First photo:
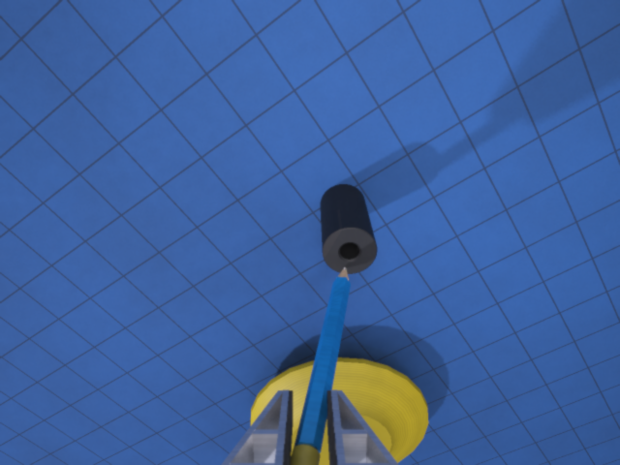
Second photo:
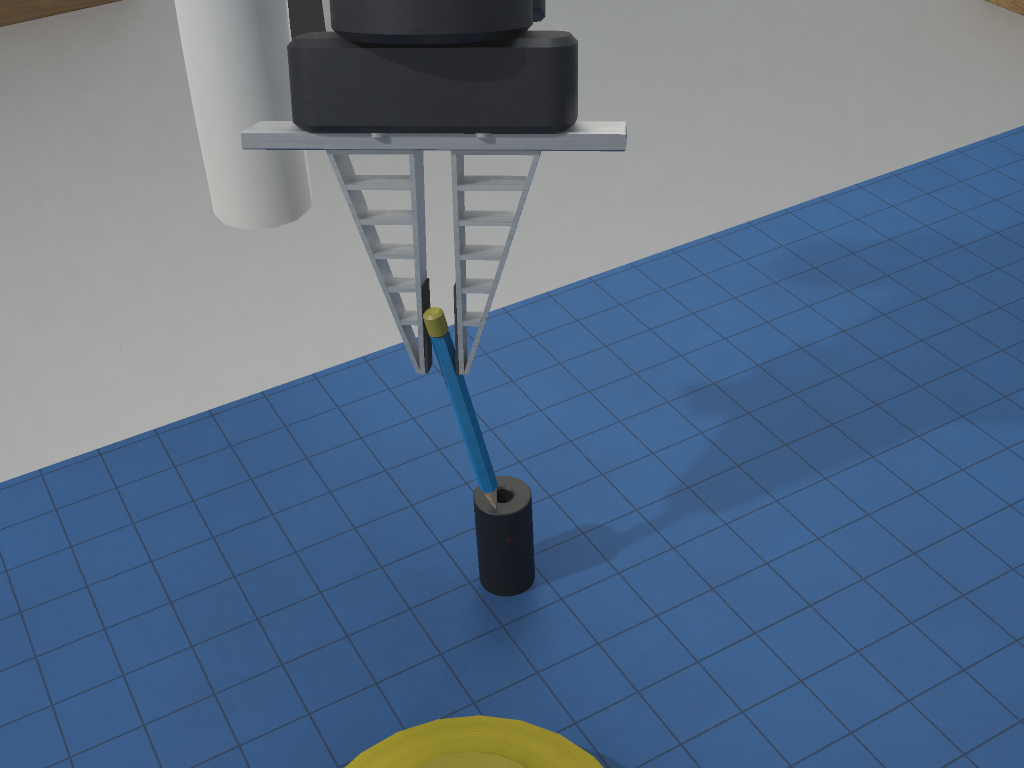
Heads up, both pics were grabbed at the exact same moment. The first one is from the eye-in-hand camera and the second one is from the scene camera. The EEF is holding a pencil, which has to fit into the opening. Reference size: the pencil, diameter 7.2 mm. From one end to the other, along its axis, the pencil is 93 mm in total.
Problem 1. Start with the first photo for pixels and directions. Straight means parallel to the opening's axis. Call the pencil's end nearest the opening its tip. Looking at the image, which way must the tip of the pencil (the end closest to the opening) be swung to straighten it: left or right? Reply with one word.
left

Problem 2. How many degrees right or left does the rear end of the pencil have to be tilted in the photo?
11° right.

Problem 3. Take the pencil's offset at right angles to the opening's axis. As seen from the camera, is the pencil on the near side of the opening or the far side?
far

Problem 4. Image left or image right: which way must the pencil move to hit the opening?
Image right

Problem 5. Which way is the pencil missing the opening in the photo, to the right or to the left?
It's missing it to the left.

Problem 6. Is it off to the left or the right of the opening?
left
